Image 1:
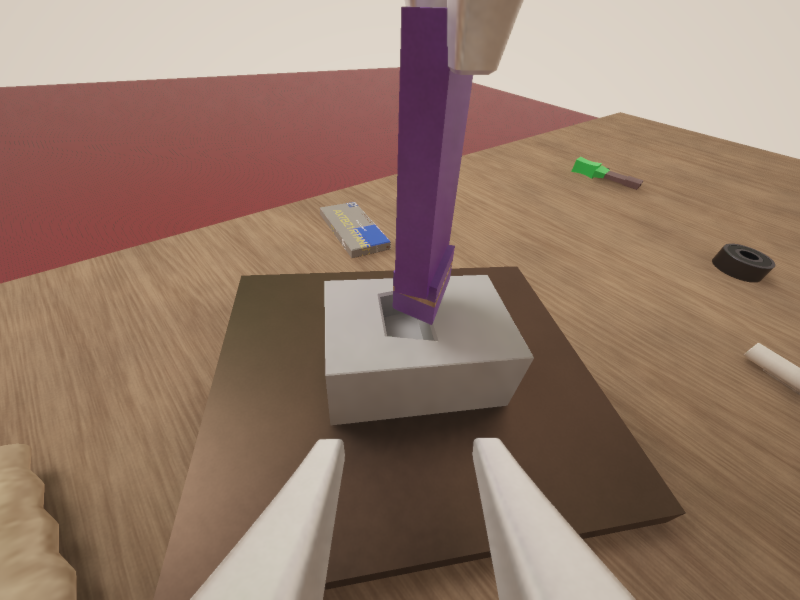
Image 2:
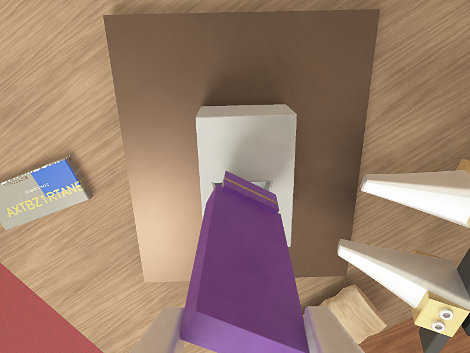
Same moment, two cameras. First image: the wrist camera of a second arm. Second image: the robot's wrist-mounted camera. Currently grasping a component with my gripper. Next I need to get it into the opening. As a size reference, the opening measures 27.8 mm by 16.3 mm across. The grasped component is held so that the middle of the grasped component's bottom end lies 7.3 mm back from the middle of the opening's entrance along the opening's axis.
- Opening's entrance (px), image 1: [405, 312]
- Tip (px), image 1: [421, 297]
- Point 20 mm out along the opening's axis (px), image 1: [410, 269]
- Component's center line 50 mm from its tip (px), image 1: [434, 154]
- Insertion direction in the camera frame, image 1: [-0.09, 0.74, 0.67]
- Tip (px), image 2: [243, 194]
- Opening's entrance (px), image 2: [242, 198]
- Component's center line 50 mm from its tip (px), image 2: [244, 265]
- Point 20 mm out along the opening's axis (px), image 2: [244, 217]
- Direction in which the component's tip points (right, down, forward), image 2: [0.01, -0.41, 0.91]
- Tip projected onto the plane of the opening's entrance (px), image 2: [242, 188]
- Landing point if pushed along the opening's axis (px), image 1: [418, 311]

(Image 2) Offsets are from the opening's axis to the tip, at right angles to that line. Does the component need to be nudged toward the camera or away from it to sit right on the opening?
Away from it

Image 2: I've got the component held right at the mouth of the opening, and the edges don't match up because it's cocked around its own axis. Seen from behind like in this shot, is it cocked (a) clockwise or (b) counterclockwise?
a

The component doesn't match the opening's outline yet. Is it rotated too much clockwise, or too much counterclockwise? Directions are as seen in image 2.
It's rotated too much clockwise.

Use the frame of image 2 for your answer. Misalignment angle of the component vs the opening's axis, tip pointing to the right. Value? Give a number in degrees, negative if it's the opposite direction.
2

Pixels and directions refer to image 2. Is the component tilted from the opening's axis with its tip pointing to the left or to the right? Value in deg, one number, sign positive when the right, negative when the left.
2

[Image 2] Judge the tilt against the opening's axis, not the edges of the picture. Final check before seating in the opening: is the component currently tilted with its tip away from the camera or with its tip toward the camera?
It is tilted with its tip 3° toward the camera.
